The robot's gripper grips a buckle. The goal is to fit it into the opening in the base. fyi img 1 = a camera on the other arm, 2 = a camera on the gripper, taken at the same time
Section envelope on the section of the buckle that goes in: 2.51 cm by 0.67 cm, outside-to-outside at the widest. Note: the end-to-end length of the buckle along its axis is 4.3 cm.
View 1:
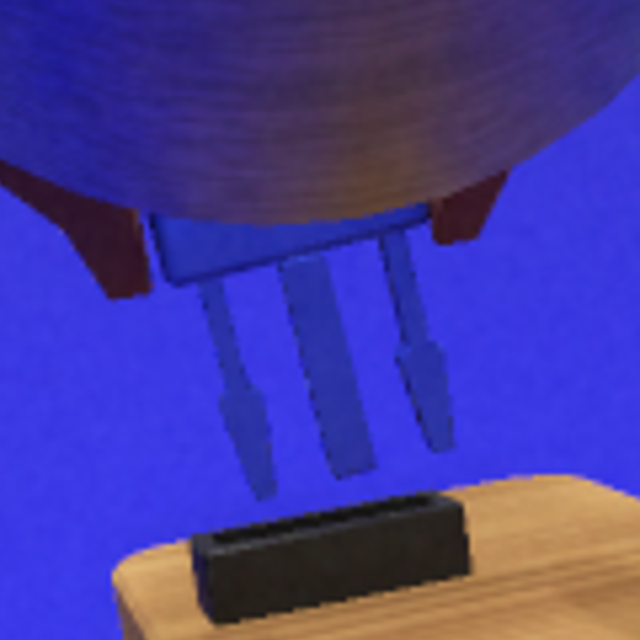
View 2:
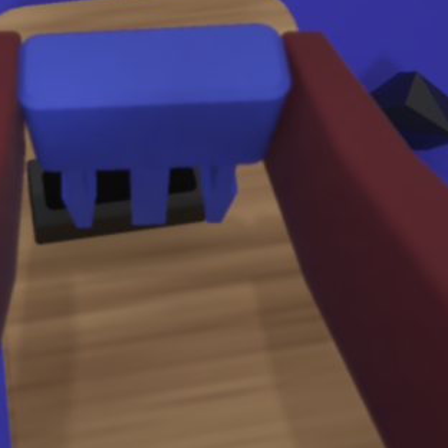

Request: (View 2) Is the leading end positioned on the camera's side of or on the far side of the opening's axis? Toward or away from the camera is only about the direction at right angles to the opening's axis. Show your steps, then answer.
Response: View 2: leading end at (147, 204), opening at (119, 180)
View 1: leading end at (353, 469), opening at (324, 519)
Let g be the gap along the axis, d the offset away from view 2's camera, and s the offset to the right in view 2
s ≈ 5.3 mm
In view 2 it looks -2.9 mm out along the axis: 0.42 g + 0.91 d - 0.05 s = -2.9
In view 1 it looks 4.9 mm out along the axis: 0.98 g + 0.19 d - 0.04 s = 4.9
Solving: g = 6.3 mm, d = -5.8 mm
Final answer: camera's side
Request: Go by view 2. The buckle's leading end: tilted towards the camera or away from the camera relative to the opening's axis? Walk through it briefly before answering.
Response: Leading end at (147, 204)
30 mm back along its center line: (149, 115)
If it were straight, that would be at (172, 107)
The difference has a component of 11.6 px towards the camera
At about 7.05 px/mm, that's 11.6 / 7.05 = 1.6 mm
Its back end leans asin(1.6 / 30) = 3° that way, so its leading end points away from the camera
Final answer: away
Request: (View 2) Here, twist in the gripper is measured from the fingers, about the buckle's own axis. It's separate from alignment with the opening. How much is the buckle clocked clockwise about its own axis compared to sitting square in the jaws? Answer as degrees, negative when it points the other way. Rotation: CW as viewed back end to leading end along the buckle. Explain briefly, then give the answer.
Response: Across its leading end, its midline runs from (75, 207) to (220, 202)
Square in the fingers, that would run from (75, 206) to (220, 202)
So it's rolled about 0°
Final answer: 0
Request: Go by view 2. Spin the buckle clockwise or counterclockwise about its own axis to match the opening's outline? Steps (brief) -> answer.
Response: Across its leading end, its midline runs from (75, 207) to (220, 202)
Matched to the opening, that would run from (76, 217) to (217, 192)
So it's rolled about 8° clockwise
Final answer: counterclockwise
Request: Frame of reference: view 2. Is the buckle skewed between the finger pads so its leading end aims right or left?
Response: right
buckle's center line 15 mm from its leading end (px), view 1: (320, 337)
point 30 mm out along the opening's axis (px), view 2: (135, 86)
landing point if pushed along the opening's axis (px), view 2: (143, 219)
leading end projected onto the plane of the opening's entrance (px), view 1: (361, 525)
